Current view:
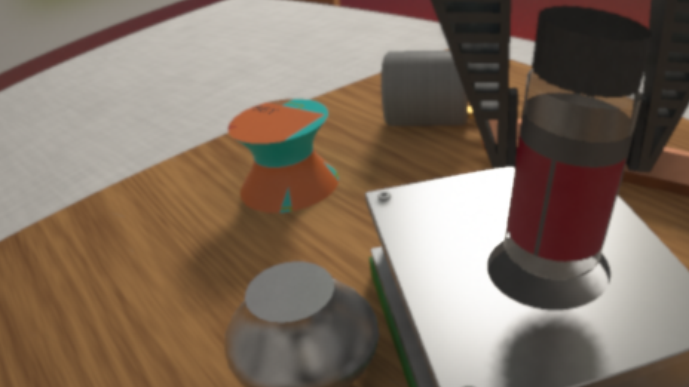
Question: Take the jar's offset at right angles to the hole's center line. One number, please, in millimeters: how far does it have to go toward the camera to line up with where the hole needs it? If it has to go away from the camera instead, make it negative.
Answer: -8.2 mm
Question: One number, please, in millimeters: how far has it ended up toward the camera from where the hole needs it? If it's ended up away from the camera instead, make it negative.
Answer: +8.2 mm
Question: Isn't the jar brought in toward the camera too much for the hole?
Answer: Yes
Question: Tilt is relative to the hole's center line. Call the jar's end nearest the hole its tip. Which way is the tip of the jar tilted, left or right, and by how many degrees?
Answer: Left, 4.8 degrees
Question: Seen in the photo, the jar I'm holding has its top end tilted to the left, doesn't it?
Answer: No
